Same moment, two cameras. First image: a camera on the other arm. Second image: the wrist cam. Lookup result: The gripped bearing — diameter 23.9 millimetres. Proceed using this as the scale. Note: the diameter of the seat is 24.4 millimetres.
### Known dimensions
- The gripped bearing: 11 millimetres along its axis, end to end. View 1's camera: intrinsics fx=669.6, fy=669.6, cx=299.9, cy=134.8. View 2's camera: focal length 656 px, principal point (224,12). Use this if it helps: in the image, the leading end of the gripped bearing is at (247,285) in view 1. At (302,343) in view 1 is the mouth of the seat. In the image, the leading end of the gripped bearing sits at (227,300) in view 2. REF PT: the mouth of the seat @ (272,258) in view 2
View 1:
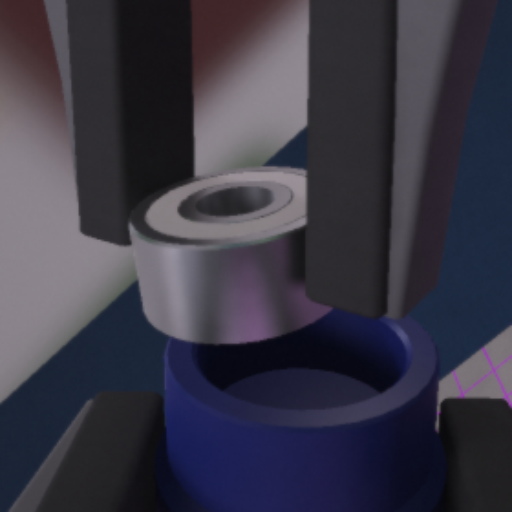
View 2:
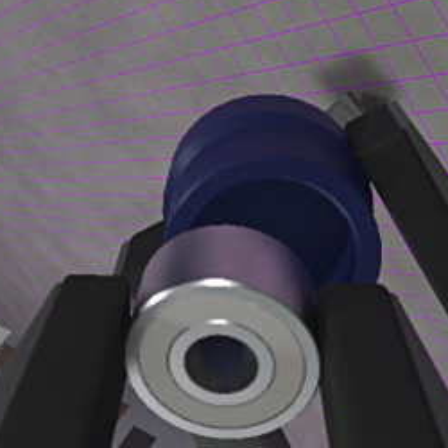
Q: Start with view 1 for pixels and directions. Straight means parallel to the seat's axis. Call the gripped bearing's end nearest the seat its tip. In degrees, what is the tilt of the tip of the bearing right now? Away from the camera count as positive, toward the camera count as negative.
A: +3°
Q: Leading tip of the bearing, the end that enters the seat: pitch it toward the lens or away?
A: Toward the lens
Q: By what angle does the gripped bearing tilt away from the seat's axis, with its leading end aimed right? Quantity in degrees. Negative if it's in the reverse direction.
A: 6
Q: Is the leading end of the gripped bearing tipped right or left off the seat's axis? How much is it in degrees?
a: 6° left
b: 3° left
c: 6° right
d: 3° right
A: c
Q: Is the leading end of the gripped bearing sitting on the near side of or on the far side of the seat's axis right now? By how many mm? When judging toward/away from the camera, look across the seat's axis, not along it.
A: far side, 1.5 mm
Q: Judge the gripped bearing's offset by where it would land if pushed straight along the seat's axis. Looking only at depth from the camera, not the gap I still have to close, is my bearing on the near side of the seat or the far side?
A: It's on the far side.
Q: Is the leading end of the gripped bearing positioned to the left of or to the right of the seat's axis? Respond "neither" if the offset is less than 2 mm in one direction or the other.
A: left
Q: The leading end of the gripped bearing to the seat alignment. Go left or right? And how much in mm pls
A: right, 6.4 mm
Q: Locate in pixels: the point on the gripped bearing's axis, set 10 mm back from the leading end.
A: (236,205)
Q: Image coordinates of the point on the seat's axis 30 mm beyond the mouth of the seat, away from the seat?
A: (305,88)
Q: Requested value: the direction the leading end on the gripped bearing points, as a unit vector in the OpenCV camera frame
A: [0.10, 0.96, 0.27]
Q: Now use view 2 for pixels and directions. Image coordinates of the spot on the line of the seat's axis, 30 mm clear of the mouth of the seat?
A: (287,430)
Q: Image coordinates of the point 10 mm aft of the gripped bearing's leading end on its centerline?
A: (221,360)
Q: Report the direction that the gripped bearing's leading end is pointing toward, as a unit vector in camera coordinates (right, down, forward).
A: [0.08, -0.31, 0.95]
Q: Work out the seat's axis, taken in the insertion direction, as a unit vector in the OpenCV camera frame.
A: [0.02, -0.20, 0.98]
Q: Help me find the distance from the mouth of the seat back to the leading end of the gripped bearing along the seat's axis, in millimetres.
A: 6.6 mm
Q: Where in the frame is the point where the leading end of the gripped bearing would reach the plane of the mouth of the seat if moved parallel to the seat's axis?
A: (228,271)
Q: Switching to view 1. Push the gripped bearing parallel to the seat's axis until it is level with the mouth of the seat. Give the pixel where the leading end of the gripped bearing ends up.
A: (247,337)
